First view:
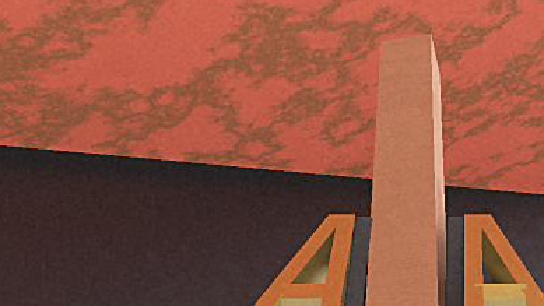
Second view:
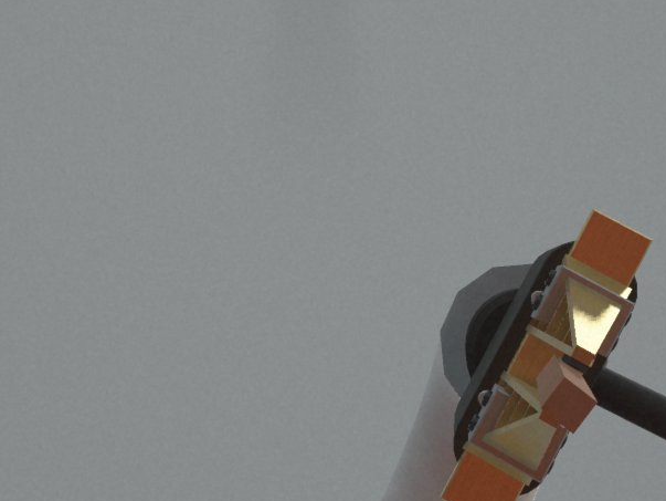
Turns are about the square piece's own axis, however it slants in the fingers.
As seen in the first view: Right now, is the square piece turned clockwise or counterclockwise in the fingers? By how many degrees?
Counterclockwise, 9.0°

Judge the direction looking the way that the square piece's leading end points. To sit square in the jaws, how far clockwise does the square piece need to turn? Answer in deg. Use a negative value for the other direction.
9.0

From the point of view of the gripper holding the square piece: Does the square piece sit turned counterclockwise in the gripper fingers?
Yes

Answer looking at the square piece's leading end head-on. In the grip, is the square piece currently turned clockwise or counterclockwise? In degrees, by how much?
Clockwise, 9.0°
